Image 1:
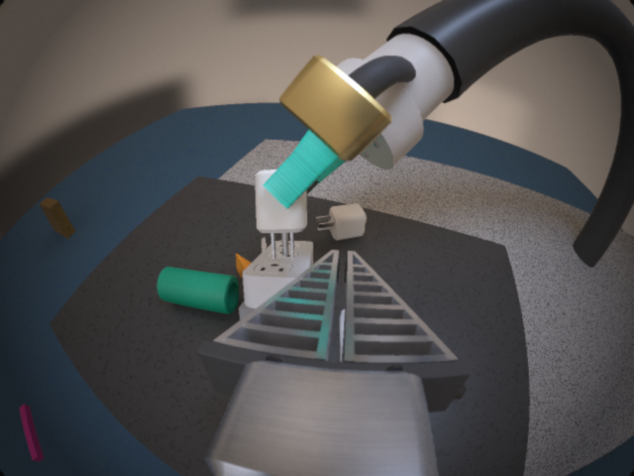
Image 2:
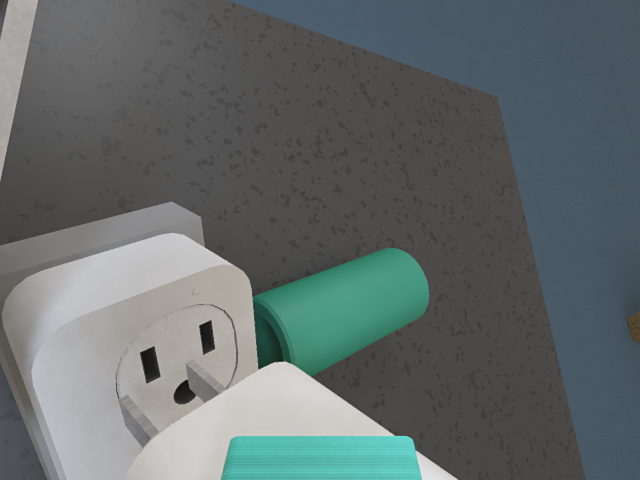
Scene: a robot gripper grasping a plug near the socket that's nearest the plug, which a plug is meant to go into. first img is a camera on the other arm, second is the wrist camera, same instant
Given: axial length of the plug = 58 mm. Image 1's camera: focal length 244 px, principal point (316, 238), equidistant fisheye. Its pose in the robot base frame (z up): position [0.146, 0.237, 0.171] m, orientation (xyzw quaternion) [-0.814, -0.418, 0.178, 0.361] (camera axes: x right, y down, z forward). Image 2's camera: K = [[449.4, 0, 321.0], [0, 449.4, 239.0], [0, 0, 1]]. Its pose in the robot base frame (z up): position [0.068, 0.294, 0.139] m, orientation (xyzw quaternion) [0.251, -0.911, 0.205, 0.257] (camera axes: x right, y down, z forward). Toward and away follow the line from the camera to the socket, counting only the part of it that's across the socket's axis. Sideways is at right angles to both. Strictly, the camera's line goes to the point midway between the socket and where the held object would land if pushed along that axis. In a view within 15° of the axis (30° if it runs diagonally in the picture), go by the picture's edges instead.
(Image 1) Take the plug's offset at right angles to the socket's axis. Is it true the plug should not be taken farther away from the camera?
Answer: No
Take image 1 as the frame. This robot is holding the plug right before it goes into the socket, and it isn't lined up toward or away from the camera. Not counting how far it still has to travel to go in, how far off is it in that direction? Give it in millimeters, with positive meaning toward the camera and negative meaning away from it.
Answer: +1.4 mm
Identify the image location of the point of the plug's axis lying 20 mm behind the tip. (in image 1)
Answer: (283, 228)
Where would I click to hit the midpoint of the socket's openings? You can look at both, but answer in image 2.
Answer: (183, 370)
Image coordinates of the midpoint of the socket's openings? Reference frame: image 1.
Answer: (273, 267)
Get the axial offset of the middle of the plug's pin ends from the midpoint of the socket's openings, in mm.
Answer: 7.8
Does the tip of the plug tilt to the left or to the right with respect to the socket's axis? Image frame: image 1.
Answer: right
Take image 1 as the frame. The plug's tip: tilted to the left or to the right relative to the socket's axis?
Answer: right
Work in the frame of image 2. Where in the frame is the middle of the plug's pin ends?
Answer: (163, 410)
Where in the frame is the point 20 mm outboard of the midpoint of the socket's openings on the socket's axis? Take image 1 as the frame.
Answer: (272, 239)
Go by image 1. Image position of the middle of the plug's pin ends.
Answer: (284, 256)
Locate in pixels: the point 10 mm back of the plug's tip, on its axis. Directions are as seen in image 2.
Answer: (191, 441)
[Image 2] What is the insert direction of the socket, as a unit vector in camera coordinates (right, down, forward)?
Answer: [-0.69, -0.30, 0.66]
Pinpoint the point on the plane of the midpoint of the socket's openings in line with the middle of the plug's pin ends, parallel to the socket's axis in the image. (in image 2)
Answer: (145, 389)
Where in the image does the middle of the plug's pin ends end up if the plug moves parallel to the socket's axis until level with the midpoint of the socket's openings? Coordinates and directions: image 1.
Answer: (284, 267)
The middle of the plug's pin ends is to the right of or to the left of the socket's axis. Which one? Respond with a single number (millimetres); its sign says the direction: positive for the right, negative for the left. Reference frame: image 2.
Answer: -7.6
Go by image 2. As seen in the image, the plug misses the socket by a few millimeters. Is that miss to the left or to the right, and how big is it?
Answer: To the left, 7.6 mm
